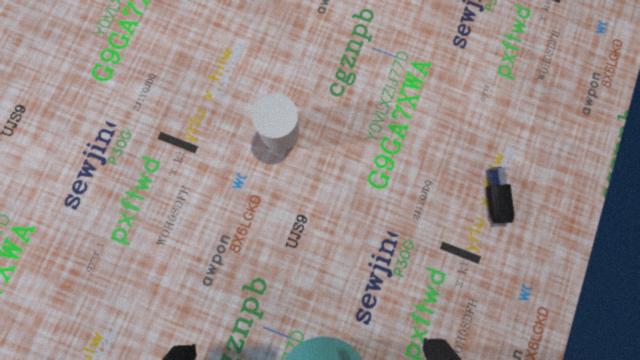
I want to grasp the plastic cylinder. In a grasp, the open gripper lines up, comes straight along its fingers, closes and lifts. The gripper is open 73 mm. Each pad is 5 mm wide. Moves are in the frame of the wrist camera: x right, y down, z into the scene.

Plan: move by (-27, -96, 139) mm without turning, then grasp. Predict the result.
It's held firmly, and lifts cleanly.

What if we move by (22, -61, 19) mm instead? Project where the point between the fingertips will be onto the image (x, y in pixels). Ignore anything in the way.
(369, 160)

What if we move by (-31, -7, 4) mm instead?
(220, 319)

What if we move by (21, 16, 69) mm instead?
(352, 307)

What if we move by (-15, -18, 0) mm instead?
(263, 292)

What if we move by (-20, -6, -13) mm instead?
(239, 352)
